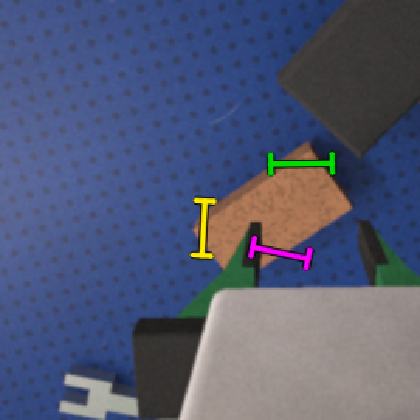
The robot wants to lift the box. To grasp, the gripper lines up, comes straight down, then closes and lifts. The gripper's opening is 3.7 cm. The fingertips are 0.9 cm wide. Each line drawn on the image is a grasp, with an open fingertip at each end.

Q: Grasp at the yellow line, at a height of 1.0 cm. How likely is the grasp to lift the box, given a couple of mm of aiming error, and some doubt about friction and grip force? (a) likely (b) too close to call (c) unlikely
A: c
